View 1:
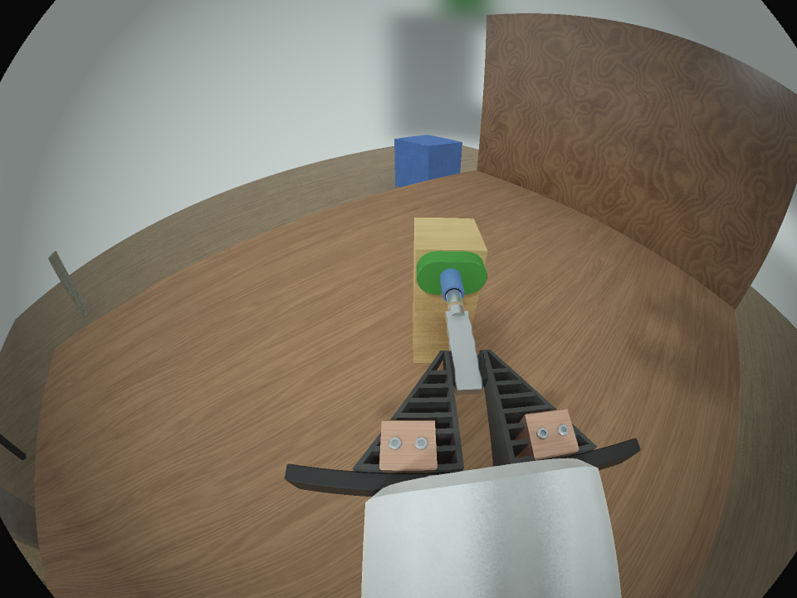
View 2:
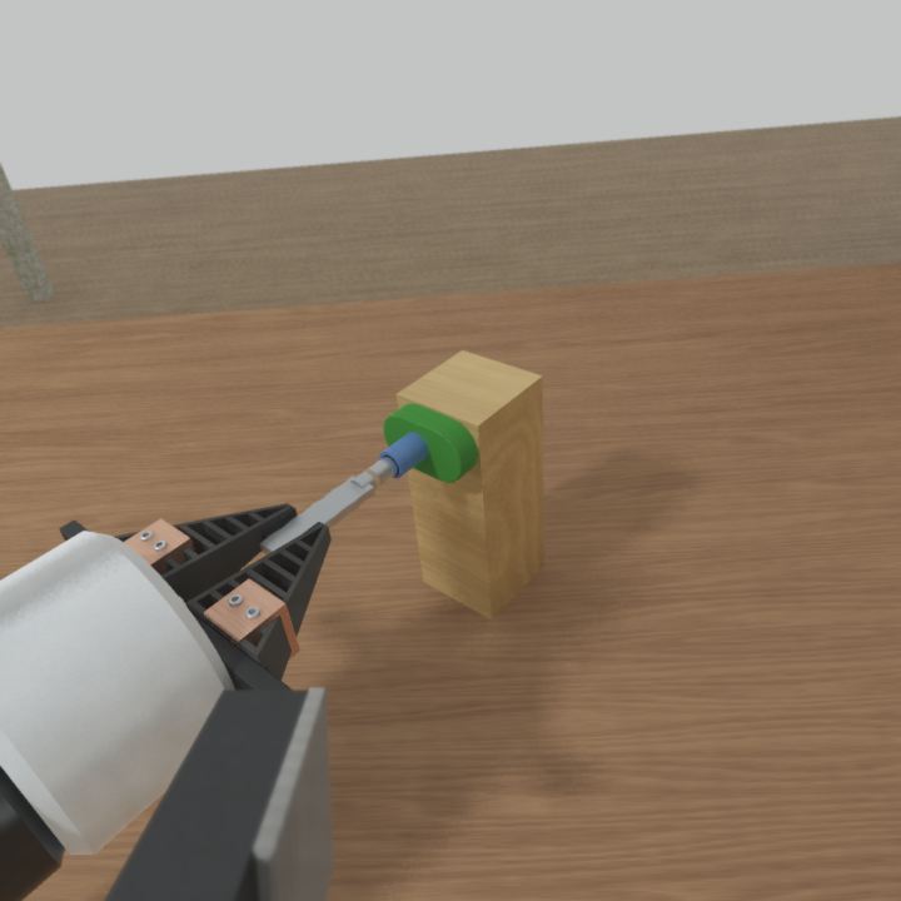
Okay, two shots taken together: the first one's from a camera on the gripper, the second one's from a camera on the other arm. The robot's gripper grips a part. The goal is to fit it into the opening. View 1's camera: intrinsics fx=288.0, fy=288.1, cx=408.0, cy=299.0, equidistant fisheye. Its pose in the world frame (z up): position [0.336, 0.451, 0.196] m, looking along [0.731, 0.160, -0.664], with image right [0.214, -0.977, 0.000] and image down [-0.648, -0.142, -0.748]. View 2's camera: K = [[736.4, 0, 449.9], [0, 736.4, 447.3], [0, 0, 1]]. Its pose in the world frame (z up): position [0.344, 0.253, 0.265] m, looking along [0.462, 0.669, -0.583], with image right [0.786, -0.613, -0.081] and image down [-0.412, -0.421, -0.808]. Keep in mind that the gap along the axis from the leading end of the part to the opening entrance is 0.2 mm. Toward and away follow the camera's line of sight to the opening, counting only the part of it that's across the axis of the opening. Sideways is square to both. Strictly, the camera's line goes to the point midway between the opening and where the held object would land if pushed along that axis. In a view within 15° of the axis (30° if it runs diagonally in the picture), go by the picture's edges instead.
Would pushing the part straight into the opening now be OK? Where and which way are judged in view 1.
Yes. It's lined up and straight, so slide it straight in.
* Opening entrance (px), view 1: [453, 294]
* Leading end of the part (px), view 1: [453, 295]
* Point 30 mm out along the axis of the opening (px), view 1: [460, 337]
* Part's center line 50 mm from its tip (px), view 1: [466, 374]
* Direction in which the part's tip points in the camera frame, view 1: [0.00, -0.66, 0.75]
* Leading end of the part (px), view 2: [390, 465]
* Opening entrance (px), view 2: [390, 465]
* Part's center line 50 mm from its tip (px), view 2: [289, 539]
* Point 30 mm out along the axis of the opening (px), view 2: [332, 507]
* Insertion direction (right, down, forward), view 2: [0.64, -0.49, 0.59]
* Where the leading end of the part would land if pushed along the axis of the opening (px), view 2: [390, 465]
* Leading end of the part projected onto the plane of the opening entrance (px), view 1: [453, 294]
